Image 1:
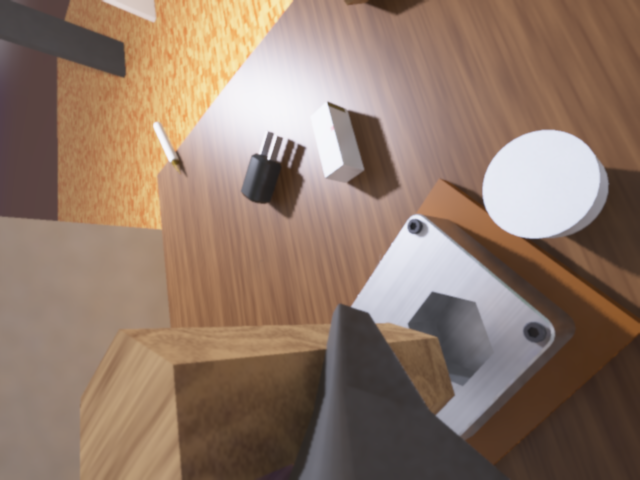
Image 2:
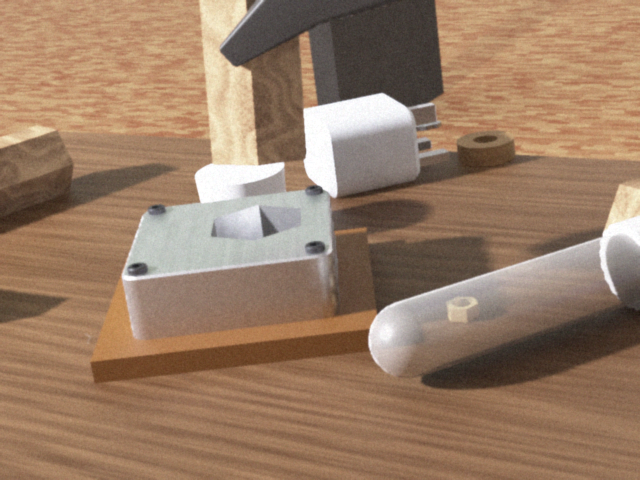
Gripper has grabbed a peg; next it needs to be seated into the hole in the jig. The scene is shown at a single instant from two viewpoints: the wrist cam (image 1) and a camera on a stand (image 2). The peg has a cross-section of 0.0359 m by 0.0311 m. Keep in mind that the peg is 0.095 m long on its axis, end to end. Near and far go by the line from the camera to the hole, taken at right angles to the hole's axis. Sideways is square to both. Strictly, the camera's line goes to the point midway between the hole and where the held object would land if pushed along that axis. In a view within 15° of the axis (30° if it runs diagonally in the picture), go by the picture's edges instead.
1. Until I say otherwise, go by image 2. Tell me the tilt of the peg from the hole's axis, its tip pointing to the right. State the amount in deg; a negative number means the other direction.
-4
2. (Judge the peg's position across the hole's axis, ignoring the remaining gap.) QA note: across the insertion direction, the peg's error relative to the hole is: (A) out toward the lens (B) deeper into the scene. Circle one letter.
A
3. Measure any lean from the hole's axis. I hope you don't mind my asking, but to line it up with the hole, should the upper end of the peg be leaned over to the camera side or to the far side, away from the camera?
Camera side
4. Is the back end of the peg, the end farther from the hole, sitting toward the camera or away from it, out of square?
Away from it
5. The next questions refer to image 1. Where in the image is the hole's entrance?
(446, 336)
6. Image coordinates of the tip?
(403, 374)
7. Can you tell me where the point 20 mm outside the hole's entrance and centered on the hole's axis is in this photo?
(416, 342)
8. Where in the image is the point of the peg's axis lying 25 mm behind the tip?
(364, 384)
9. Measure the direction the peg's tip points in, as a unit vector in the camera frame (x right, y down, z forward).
[0.63, 0.15, 0.77]
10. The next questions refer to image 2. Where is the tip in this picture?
(260, 158)
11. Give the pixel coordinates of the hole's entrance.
(256, 222)
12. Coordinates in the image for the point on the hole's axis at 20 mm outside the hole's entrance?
(248, 168)
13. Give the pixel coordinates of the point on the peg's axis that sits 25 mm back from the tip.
(255, 84)
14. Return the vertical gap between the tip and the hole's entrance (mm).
25.6
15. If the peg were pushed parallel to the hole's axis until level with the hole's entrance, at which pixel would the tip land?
(271, 228)
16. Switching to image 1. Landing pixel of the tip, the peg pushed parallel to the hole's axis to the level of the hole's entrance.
(443, 363)
